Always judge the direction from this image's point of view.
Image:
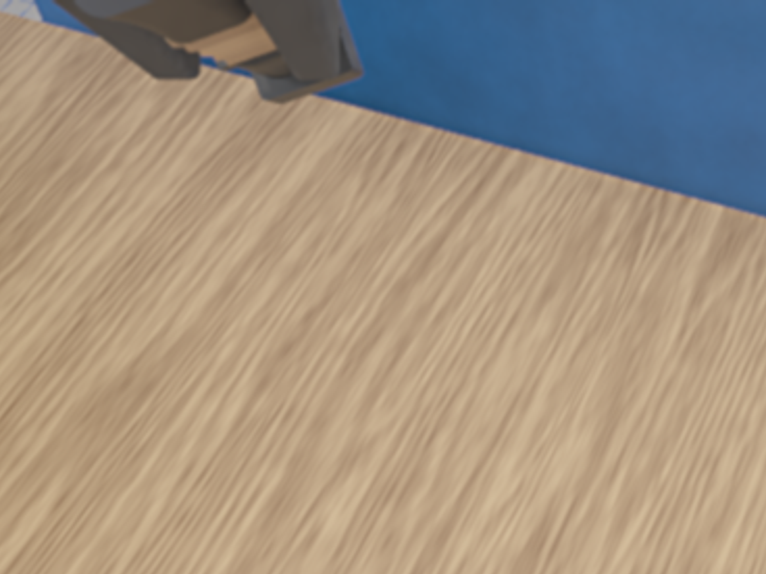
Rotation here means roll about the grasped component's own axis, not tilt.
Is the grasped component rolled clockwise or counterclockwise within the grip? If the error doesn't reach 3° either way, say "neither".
Counterclockwise
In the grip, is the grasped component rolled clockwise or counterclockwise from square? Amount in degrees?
Counterclockwise, 17°
